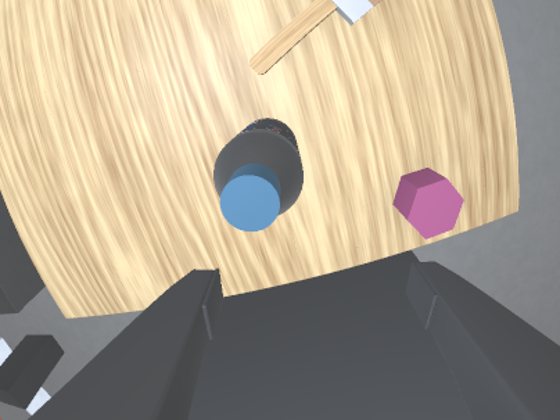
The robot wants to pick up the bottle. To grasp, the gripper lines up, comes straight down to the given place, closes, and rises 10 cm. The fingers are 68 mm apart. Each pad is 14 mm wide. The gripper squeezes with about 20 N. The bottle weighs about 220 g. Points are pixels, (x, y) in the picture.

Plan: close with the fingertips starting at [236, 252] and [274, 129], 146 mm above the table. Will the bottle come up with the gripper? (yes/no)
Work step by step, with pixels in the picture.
Way in: clear.
The fingers overlap it by 11 mm from their tips.
Width at the pads: 27 mm
Once gripped, the pads press on it head-on.
Weight: about 220 g
Center of mass: [263, 161], 0 mm horizontally from the middle of where it's gripped
The pads can hold that.
Answer: yes
